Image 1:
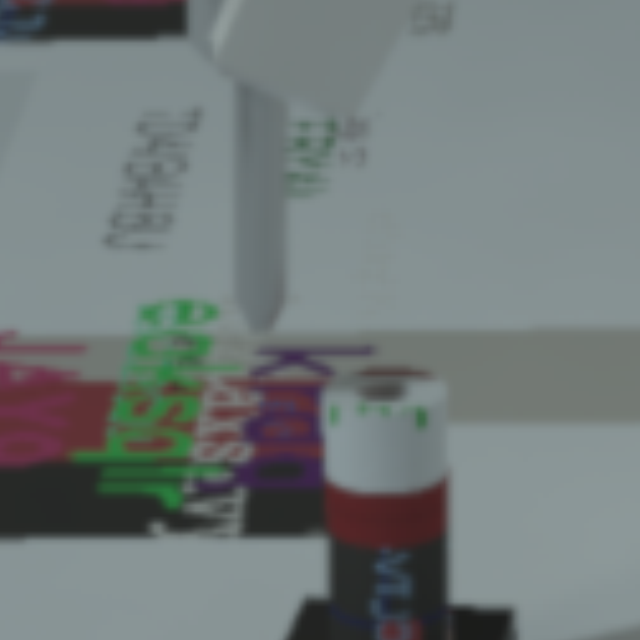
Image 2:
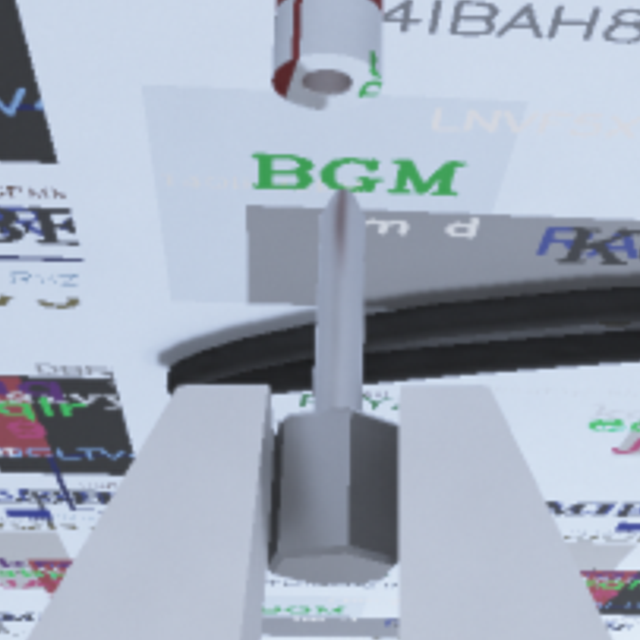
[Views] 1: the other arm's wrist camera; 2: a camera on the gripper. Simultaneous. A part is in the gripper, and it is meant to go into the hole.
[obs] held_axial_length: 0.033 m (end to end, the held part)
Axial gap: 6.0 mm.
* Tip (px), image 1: (260, 329)
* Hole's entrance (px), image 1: (384, 390)
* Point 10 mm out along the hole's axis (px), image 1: (381, 268)
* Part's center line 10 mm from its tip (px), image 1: (260, 204)
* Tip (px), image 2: (343, 193)
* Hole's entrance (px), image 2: (327, 82)
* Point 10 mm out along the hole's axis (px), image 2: (323, 186)
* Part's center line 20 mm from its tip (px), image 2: (337, 407)
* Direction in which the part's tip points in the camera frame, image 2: [0.00, -0.85, 0.53]
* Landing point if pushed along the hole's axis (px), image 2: (345, 135)
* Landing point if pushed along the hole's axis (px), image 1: (263, 402)

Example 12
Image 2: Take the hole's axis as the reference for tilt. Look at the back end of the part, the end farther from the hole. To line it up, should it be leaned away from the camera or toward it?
Away

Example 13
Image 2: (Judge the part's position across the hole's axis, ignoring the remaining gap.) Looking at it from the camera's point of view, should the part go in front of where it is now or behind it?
front

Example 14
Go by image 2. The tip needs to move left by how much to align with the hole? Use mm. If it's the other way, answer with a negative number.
1.7

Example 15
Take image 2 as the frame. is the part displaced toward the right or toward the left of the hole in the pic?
toward the right

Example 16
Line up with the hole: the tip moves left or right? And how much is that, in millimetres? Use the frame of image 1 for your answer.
9.3 mm right
